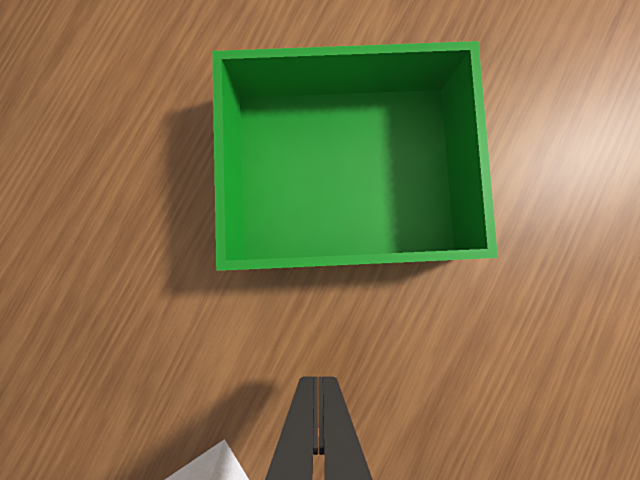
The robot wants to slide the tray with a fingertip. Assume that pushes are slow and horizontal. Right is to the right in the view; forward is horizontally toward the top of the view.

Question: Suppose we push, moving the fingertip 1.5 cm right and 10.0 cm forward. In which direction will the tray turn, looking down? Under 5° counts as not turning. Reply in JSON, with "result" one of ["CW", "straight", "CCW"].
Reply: {"result": "straight"}

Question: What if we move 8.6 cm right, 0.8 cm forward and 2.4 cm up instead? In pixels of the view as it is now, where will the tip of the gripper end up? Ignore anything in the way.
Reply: (561, 385)

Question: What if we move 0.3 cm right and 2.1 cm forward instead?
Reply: (326, 330)

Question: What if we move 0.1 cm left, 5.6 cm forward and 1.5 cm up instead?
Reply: (315, 249)
